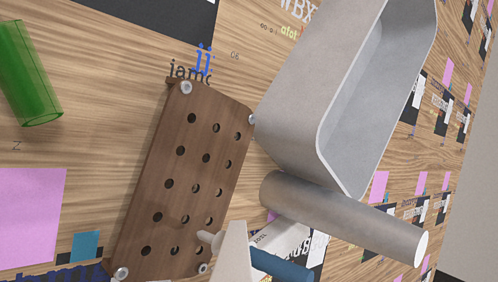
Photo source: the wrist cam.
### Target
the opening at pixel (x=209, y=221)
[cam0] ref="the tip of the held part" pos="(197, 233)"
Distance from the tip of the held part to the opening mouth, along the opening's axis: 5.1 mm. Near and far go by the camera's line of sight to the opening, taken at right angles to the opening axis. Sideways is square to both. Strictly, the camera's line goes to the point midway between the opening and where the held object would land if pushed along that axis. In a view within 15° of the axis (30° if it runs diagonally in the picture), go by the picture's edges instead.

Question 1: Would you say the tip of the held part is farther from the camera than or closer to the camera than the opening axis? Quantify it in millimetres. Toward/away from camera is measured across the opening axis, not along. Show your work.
Tip at (197, 233), opening at (209, 221)
Gap along the axis ≈ 5.1 mm
Pushed straight in, it lands at (192, 229)
Its miss has a component of 10.2 px closer to the camera
Scale that way ≈ 1.35 px/mm
Offset = 10.2 / 1.35 = 7.6 mm
Final answer: 7.6 mm closer
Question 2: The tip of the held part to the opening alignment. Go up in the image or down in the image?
Up
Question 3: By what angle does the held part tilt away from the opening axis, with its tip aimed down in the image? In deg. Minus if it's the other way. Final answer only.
8
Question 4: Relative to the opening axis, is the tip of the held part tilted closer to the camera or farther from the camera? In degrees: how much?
4° closer
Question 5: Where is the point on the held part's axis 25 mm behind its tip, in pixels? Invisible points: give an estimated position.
(236, 249)
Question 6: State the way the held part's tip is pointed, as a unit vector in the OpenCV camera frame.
[-0.80, -0.12, 0.59]
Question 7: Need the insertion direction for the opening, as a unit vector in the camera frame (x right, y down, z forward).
[-0.70, -0.19, 0.69]
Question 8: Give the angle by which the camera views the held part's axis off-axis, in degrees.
50
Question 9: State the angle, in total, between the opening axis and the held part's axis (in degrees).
9
